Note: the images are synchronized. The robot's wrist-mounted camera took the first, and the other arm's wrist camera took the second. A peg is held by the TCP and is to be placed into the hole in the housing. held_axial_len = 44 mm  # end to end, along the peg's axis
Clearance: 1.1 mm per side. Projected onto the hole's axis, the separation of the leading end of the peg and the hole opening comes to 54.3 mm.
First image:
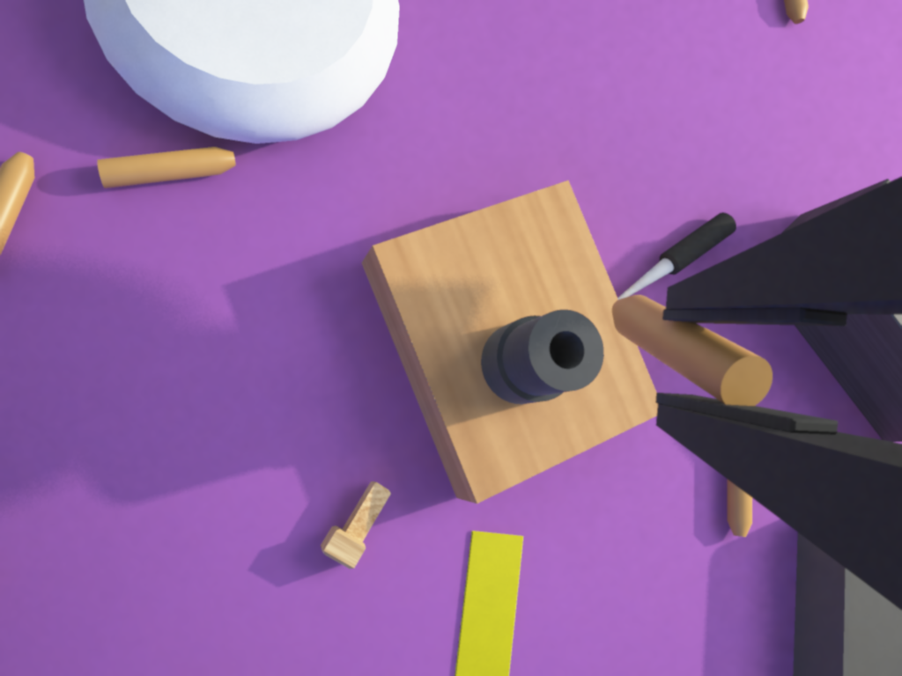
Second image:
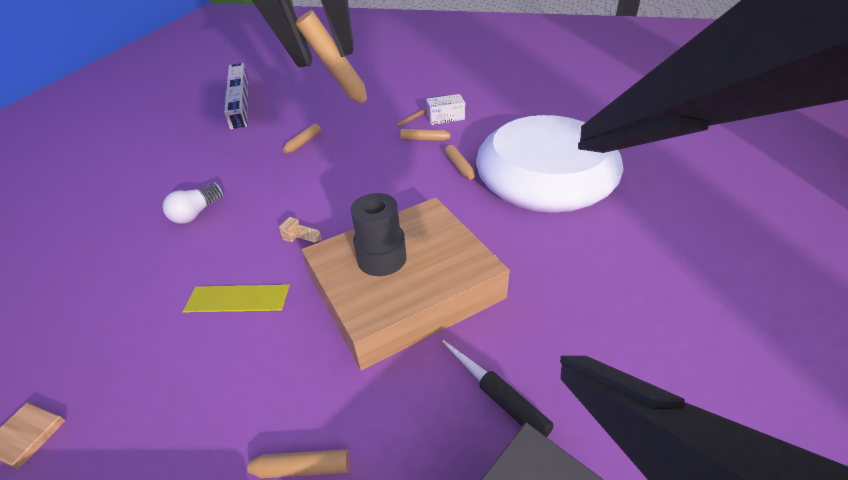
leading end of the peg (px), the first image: (621, 308)
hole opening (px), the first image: (566, 349)
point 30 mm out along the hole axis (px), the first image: (617, 335)
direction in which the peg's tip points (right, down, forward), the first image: [-0.24, -0.32, 0.92]
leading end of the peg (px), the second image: (363, 100)
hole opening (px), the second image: (374, 206)
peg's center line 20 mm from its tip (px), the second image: (337, 64)
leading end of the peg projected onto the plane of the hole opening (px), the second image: (376, 192)
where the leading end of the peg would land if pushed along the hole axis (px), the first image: (527, 342)

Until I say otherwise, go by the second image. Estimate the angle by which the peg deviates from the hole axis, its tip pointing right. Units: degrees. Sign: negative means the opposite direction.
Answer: 27

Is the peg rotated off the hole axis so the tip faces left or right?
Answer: right

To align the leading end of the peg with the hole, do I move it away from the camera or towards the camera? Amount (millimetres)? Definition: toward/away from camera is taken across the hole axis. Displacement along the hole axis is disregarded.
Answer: 12.8 mm towards

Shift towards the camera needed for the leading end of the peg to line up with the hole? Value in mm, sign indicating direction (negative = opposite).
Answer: 12.8

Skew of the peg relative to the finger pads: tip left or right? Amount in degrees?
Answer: 17° right

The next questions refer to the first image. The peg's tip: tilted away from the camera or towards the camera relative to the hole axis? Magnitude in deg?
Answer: 10° away

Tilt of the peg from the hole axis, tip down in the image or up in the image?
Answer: up
